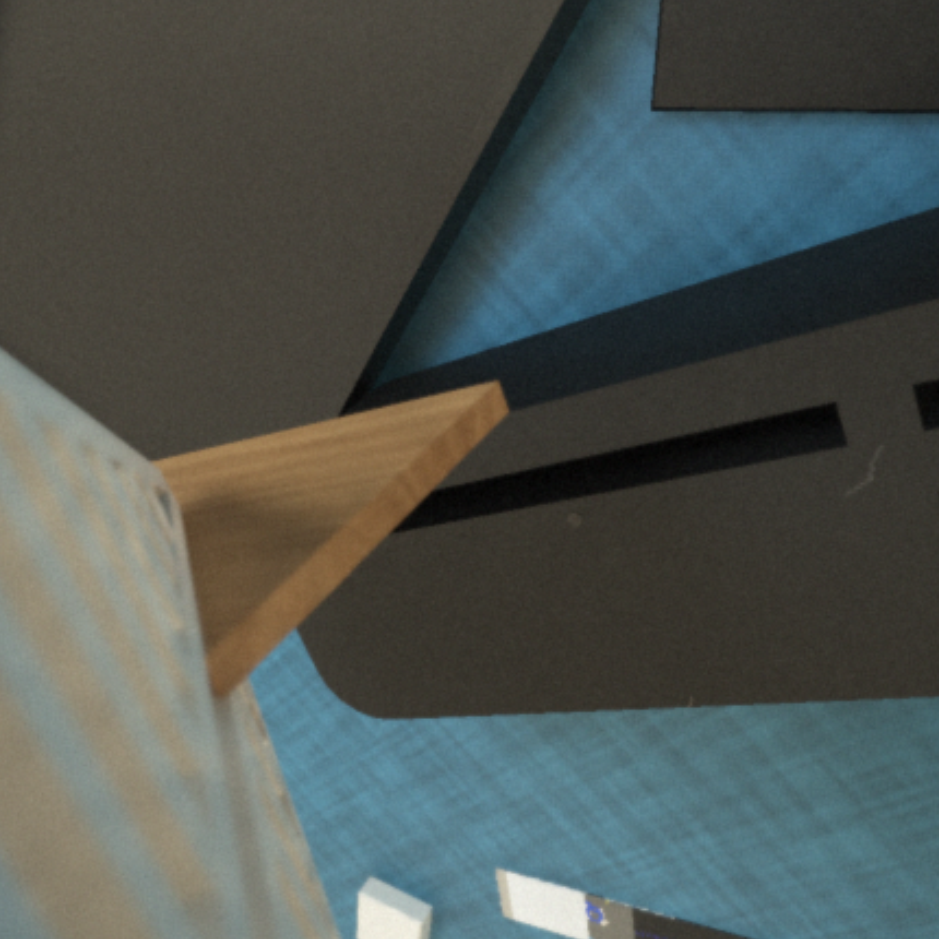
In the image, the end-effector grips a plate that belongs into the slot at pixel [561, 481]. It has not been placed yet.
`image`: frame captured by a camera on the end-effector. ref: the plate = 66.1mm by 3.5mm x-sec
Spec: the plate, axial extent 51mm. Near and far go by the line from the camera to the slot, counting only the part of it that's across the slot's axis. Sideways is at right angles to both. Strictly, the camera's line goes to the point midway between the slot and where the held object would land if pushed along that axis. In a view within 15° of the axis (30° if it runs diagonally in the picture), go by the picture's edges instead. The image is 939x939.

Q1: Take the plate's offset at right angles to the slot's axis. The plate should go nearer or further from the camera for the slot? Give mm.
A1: Nearer, 11.1 mm.
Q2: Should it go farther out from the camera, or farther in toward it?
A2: Farther in toward the camera, 11.1 mm.
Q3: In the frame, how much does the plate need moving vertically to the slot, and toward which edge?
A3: 29.0 mm, toward the bottom edge
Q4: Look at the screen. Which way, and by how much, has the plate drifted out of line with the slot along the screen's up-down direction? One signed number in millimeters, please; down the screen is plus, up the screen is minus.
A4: -29.0 mm
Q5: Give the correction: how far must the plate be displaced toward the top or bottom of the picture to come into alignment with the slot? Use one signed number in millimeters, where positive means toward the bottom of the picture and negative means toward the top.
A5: +29.0 mm
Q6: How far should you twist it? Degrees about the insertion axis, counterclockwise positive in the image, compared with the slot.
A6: +3
